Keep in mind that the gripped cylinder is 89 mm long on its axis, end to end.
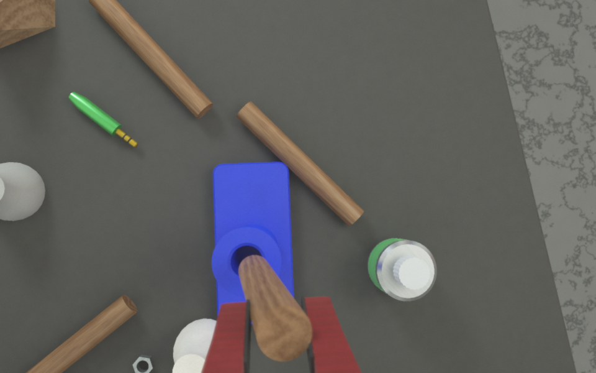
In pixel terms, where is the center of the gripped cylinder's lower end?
(254, 270)
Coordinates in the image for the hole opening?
(246, 262)
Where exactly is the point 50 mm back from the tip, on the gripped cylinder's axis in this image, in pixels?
(267, 297)
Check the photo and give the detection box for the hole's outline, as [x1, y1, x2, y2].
[230, 245, 262, 278]
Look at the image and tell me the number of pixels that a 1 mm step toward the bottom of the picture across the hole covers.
2.5
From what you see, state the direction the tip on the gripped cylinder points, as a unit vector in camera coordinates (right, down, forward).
[-0.16, 0.01, 0.99]
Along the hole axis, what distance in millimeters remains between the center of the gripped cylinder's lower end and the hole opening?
Can't tell exactly from nearly end-on: probably 11 to 34 mm. A side view would help.
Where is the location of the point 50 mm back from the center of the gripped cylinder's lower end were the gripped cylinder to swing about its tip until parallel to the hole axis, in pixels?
(248, 289)
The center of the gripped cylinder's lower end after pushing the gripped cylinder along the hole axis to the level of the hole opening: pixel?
(255, 267)
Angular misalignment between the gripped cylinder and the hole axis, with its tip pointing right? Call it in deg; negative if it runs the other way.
-6
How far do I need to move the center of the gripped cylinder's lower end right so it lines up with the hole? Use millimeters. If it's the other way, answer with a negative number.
-3.5
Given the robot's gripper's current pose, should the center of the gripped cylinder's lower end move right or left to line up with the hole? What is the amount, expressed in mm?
Left, 3.5 mm
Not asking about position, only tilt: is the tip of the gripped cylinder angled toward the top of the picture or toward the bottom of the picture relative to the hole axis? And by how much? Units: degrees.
Up, 3°
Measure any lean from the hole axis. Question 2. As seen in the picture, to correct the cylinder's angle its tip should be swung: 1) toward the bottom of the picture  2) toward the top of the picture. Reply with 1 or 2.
1
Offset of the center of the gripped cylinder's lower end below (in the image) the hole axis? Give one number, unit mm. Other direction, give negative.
2.2
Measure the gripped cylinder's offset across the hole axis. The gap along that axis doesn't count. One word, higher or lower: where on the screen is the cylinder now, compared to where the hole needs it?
lower
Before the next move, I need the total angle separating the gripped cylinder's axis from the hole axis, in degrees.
7°
